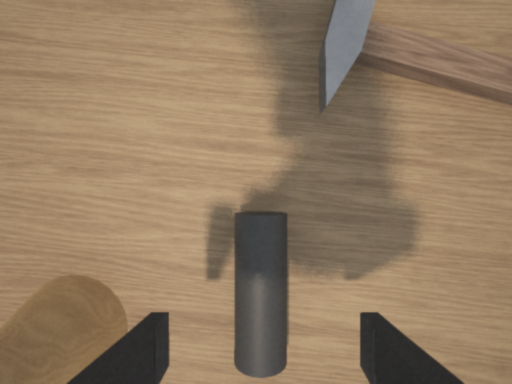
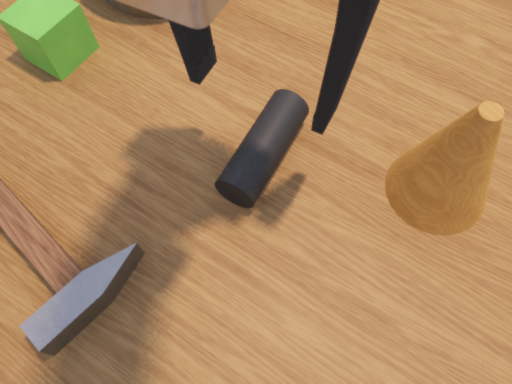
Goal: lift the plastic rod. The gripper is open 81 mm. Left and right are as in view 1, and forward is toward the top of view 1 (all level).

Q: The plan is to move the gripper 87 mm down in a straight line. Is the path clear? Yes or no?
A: No
